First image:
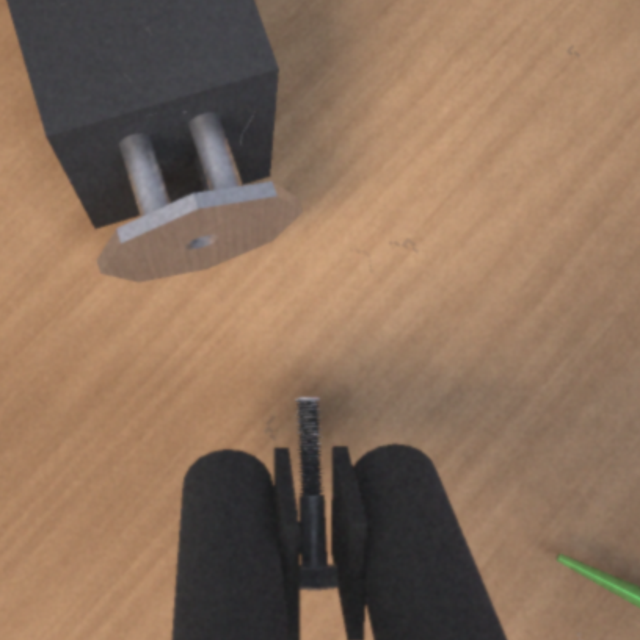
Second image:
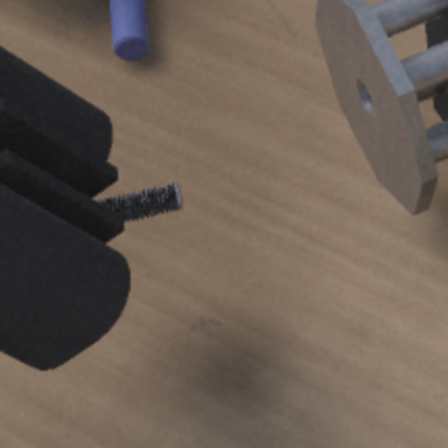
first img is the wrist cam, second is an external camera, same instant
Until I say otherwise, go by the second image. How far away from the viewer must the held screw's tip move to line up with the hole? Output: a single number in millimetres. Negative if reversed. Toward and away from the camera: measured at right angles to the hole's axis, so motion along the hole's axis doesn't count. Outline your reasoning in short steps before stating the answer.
The second image: leading end at (180, 195), hole at (365, 97)
The first image: leading end at (307, 398), hole at (201, 242)
Let g be the gap along the axis, d the offset away from the second image's camera, and s the offset downward in the second image
s ≈ 2.5 mm
In the second image it looks 26.6 mm out along the axis: 0.97 g + 0.23 d = 26.6
In the first image it looks 7.9 mm across the axis (right is positive): -0.69 d + 0.72 s = 7.9
Solving: g = 29.5 mm, d = -8.8 mm
Answer: 8.8
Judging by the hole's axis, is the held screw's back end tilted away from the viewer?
Yes
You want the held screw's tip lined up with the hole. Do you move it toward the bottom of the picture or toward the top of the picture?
Up
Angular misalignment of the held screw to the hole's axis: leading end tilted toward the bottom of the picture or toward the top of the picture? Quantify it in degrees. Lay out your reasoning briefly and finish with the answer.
Leading end at (180, 195)
10 mm back along its center line: (103, 213)
If it were straight, that would be at (107, 226)
The difference has a component of 13.6 px toward the top of the picture
At about 7.9 px/mm, that's 13.6 / 7.9 = 1.7 mm
Its back end leans asin(1.7 / 10) = 10° that way, so its leading end points toward the bottom of the picture
Answer: Down, 10 deg
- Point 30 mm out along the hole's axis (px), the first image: (259, 420)
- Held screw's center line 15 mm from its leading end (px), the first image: (311, 501)
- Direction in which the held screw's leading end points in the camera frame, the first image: [-0.03, -0.98, 0.18]
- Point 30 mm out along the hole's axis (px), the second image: (160, 182)
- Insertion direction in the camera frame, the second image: [0.87, -0.38, 0.31]
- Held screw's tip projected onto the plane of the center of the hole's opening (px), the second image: (387, 109)
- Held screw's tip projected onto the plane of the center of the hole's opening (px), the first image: (247, 219)
